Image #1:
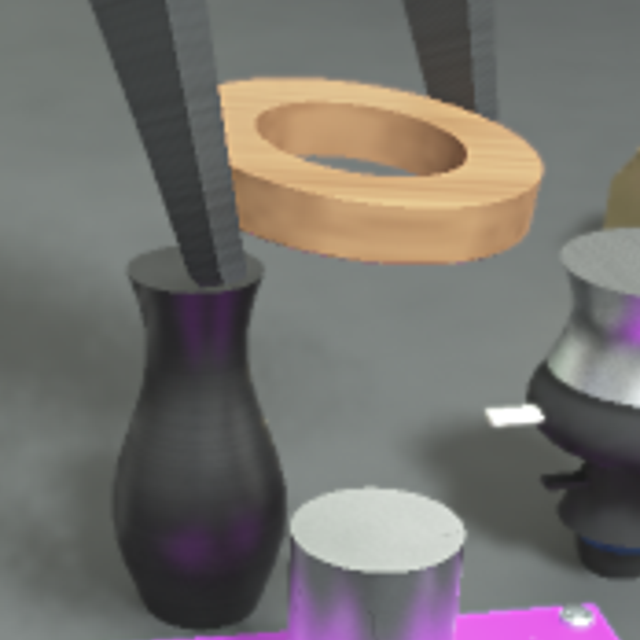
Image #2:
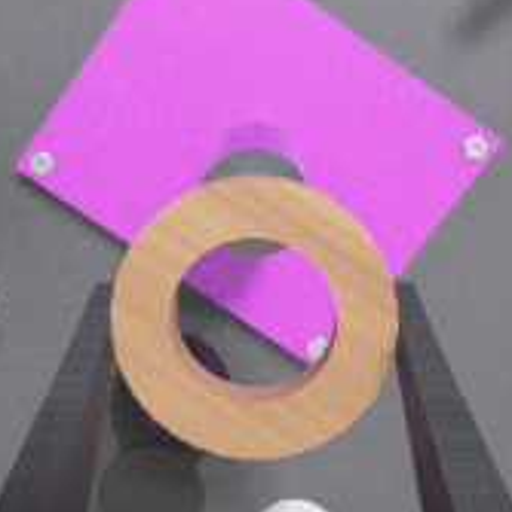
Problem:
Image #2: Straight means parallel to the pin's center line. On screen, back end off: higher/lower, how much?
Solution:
Higher, 6°
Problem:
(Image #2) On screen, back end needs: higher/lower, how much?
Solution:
Lower, 6°
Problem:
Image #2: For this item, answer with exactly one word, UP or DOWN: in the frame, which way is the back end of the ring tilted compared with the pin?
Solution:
UP
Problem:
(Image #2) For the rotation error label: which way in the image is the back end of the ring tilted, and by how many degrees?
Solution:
Left, 2°
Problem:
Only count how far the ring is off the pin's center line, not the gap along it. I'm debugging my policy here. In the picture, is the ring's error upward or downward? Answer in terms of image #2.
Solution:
Downward
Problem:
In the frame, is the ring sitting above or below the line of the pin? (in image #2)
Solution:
Below
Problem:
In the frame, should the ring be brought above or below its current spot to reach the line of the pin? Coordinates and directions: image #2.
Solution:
Above
